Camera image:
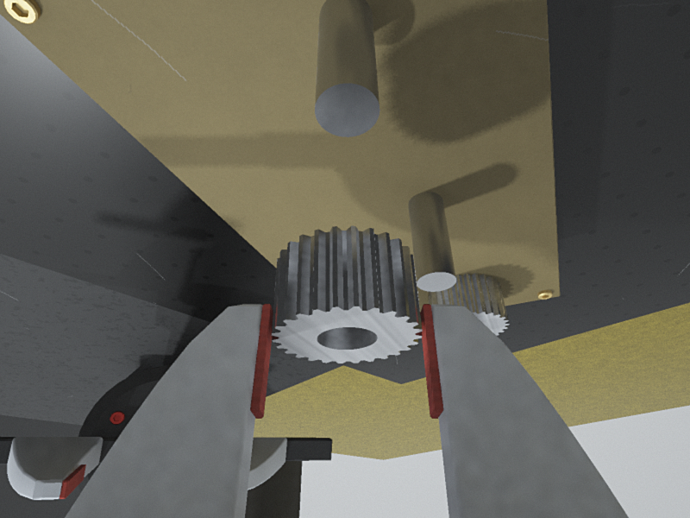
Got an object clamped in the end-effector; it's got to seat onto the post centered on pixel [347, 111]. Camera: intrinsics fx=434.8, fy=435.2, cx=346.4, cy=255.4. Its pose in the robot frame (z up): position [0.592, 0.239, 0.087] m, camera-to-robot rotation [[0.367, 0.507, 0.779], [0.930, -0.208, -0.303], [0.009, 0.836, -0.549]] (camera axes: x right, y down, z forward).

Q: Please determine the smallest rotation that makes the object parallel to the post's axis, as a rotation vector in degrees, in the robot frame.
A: [0, -1, 0]
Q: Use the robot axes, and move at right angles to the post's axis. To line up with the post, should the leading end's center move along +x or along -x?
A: -x
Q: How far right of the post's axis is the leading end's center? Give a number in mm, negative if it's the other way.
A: -0.6
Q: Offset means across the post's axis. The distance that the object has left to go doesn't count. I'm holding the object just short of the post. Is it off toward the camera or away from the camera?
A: It's off away from the camera.
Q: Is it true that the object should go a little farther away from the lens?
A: No
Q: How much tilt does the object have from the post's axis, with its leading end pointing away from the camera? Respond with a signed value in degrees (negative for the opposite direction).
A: -1
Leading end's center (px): [345, 266]
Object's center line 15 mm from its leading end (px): [347, 338]
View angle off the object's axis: 59 deg
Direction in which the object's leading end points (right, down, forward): [-0.02, -0.85, 0.53]
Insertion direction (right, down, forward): [-0.01, -0.84, 0.55]
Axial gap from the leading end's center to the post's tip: 8.0 mm
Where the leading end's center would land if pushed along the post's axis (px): [345, 233]
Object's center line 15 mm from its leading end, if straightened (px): [346, 337]
